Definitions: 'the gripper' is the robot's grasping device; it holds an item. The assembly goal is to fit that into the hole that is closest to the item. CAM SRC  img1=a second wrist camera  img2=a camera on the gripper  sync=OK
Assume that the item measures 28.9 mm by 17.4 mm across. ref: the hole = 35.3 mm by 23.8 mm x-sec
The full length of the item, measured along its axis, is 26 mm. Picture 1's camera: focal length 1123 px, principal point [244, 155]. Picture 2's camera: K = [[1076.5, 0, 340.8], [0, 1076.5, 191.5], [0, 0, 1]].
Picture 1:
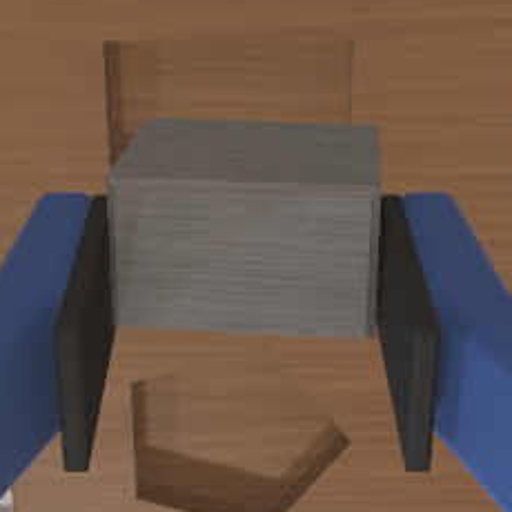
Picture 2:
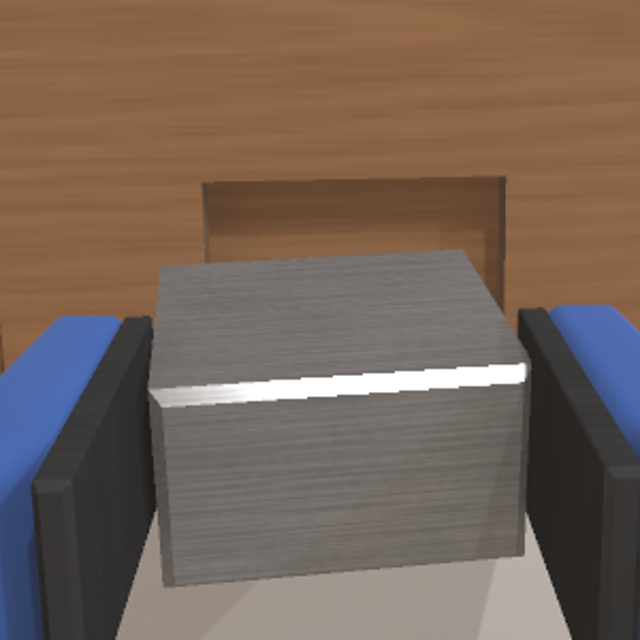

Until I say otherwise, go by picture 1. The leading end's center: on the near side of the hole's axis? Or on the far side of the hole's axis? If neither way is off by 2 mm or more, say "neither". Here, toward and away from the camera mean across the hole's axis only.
neither

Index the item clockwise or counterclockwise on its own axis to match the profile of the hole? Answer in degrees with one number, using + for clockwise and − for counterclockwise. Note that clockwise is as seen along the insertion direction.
0

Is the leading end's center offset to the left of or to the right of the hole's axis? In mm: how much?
right, 4.6 mm

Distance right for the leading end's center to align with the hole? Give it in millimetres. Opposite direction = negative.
-4.6

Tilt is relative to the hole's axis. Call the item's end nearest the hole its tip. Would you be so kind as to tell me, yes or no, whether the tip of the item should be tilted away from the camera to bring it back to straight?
No

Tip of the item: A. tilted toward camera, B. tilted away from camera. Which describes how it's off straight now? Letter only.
B

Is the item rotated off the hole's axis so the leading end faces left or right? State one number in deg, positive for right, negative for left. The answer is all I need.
+6

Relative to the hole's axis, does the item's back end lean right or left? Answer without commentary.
left
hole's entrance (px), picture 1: [229, 120]
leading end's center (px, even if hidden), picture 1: [262, 184]
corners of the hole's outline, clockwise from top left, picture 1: [103, 41], [354, 41], [347, 194], [111, 194]
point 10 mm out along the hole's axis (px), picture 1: [228, 146]
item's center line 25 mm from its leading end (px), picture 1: [241, 258]
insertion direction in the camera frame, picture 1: [0.00, -0.40, 0.92]
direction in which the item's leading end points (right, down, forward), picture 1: [0.11, -0.29, 0.95]
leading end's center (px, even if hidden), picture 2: [314, 335]
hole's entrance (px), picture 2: [355, 277]
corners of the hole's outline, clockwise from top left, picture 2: [201, 182], [506, 175], [503, 369], [210, 375]
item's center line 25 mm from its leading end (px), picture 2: [346, 477]
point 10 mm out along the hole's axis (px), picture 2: [357, 304]
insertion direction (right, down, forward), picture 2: [-0.01, -0.21, 0.98]
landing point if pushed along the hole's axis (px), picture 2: [316, 274]
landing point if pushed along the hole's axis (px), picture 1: [260, 123]
